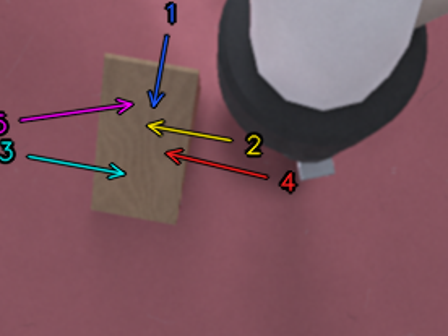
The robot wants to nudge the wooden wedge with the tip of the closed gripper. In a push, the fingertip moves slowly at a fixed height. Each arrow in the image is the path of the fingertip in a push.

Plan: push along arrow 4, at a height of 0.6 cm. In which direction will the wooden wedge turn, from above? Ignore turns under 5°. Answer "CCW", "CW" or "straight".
CW
